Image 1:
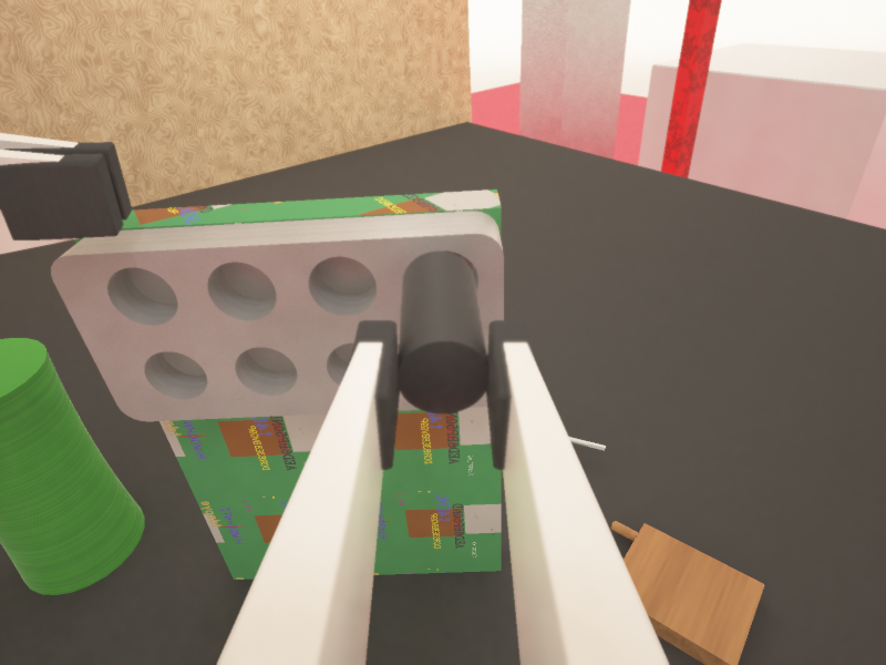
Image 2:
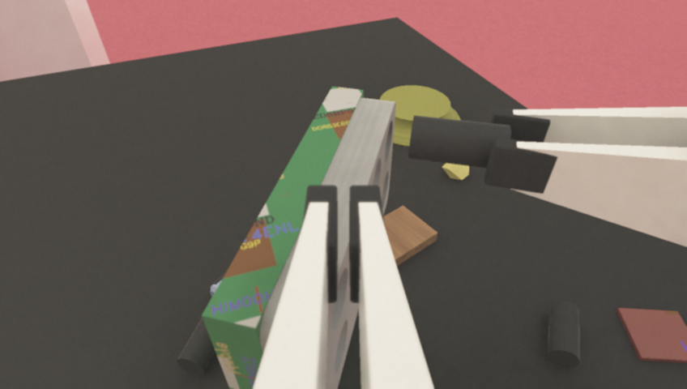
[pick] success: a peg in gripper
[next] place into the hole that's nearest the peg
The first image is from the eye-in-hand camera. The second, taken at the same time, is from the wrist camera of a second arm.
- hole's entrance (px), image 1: [444, 282]
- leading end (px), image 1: [438, 283]
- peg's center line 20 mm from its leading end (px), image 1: [440, 321]
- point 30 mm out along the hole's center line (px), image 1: [444, 337]
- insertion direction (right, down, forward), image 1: [0.00, -0.56, 0.83]
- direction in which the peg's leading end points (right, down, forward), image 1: [-0.03, -0.56, 0.83]
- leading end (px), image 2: [411, 137]
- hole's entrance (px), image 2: [388, 141]
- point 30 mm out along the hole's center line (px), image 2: [450, 150]
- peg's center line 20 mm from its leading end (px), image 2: [453, 141]
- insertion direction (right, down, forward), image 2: [-0.97, -0.16, 0.19]
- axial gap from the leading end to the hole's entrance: 10.7 mm
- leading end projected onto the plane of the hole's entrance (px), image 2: [388, 134]
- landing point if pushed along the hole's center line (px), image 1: [438, 266]
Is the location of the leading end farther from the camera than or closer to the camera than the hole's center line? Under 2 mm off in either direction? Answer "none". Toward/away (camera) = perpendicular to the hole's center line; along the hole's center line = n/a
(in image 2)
closer
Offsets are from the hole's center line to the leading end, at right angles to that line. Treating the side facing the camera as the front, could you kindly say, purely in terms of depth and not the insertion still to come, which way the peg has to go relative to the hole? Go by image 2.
Toward the back
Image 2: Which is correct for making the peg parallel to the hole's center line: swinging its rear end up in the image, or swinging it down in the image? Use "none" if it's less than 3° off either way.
none
